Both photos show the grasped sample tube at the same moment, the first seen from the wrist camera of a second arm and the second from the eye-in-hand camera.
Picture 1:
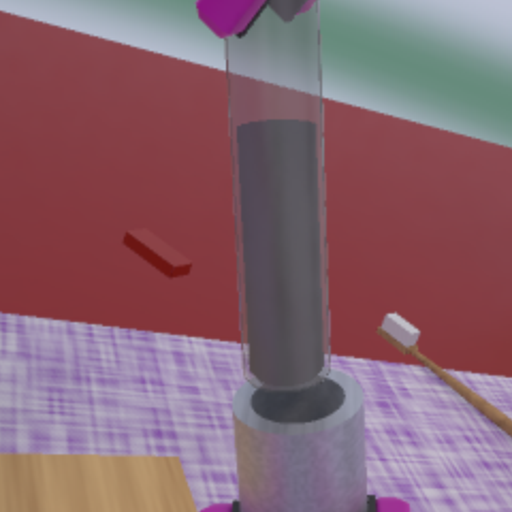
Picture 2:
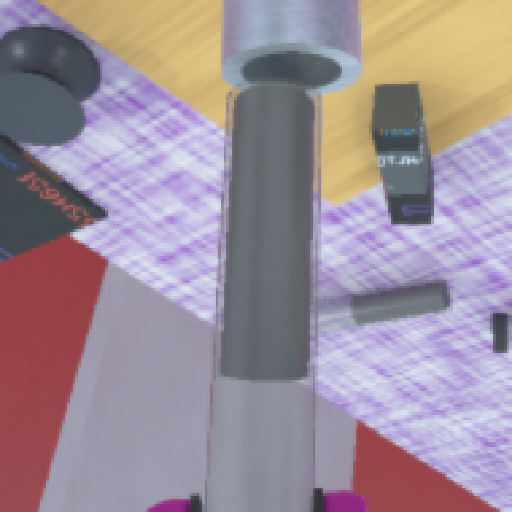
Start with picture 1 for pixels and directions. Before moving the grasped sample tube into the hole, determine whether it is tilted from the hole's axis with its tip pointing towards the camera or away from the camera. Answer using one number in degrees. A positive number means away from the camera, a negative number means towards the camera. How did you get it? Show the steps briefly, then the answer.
If it were straight, the grasped sample tube would be seen about 62° from end-on
It's seen about 63° from end-on
Its rear end leans 63 - 62 = 1° away from the camera, so its tip points towards the camera
Answer: -1
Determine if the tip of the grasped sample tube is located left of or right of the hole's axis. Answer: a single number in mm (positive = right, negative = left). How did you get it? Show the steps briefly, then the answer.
Tip at (287, 374), hole at (297, 397)
Gap along the axis ≈ 2.2 mm
Pushed straight in, it lands at (287, 386)
Its miss has a component of 9.4 px left
Scale that way ≈ 6.1 px/mm
Offset = 9.4 / 6.1 = 1.5 mm
Answer: -1.5
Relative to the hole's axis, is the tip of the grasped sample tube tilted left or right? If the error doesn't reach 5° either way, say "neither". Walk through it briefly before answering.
Tip at (287, 374)
50 mm back along its center line: (274, 74)
If it were straight, that would be at (268, 75)
The difference has a component of 5.4 px right
At about 6.6 px/mm, that's 5.4 / 6.6 = 0.8 mm
Its rear end leans asin(0.8 / 50) = 1° that way, so its tip points left
Answer: neither
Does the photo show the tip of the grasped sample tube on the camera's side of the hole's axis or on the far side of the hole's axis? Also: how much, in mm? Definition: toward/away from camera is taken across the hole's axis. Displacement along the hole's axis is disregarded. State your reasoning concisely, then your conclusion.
Picture 1: tip at (287, 374), hole at (297, 397)
Picture 2: tip at (274, 93), hole at (291, 72)
Let g be the gap along the axis, d the offset away from picture 1's camera, and s the offset to the right in picture 1
s ≈ -1.5 mm
In picture 1 it looks 3.8 mm out along the axis: 0.87 g + 0.5 d = 3.8
In picture 2 it looks -2.6 mm across the axis (right is positive): -0.89 d - 0.46 s = -2.6
Solving: g = 2.2 mm, d = 3.7 mm
Answer: 3.7 mm to the far side
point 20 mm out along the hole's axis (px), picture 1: (291, 283)
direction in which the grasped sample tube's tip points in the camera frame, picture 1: [0.03, 0.98, 0.22]
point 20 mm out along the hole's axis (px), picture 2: (292, 200)
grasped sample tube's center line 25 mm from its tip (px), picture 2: (268, 254)
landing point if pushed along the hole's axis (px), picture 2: (274, 80)
